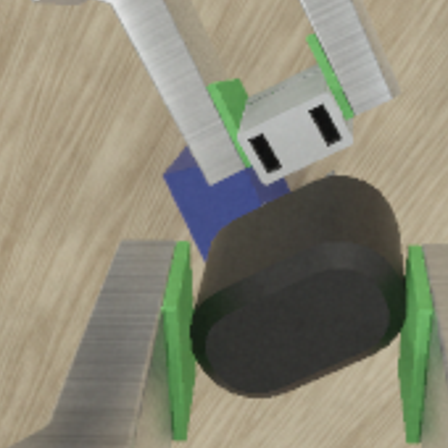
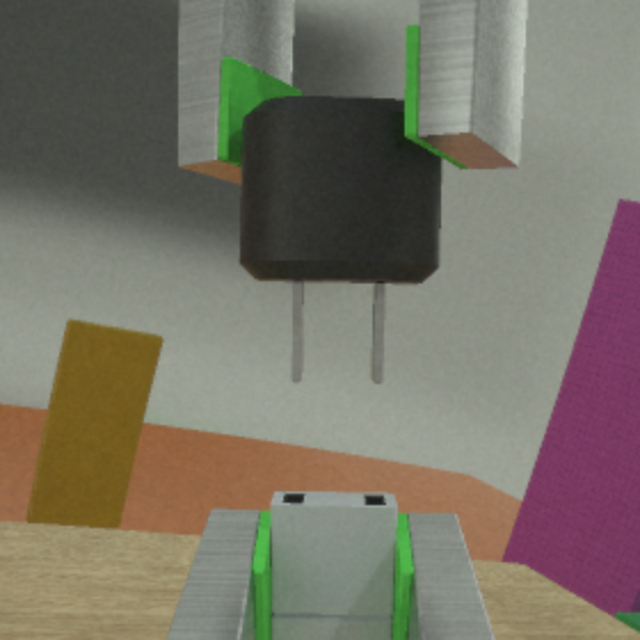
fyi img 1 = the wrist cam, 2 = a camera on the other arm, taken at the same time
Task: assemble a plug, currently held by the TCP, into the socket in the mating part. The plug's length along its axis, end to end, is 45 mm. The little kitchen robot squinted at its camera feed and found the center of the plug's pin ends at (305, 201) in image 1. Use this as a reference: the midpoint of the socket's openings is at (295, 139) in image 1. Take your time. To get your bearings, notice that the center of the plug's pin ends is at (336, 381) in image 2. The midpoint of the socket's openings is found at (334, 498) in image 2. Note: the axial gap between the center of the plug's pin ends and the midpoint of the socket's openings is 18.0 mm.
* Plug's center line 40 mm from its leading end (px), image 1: (297, 316)
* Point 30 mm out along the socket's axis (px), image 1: (287, 203)
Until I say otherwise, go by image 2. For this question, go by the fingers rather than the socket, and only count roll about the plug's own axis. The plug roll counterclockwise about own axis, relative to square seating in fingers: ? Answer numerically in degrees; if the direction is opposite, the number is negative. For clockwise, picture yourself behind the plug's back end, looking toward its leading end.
+29.5
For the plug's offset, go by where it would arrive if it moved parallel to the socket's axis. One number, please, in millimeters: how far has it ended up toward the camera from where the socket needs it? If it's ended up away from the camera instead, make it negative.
-5.6 mm
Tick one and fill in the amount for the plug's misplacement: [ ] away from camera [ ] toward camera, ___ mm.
Away from camera, 5.6 mm
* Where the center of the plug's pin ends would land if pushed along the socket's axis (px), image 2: (334, 492)
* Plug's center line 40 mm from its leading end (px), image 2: (342, 134)
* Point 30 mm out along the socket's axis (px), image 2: (338, 306)
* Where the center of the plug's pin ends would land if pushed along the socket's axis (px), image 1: (308, 164)
